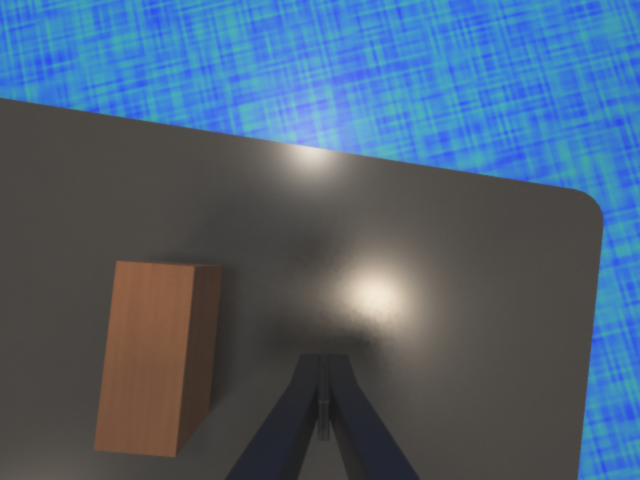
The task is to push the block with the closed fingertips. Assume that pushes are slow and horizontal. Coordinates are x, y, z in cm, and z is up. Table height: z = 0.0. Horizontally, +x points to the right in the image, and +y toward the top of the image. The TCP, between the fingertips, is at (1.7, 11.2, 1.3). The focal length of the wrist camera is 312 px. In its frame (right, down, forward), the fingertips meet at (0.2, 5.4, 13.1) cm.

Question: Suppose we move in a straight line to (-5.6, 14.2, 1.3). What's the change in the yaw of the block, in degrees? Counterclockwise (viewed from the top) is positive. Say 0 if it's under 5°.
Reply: 35

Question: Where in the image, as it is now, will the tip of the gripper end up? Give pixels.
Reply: (153, 297)

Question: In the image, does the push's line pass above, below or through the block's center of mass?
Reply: Above it
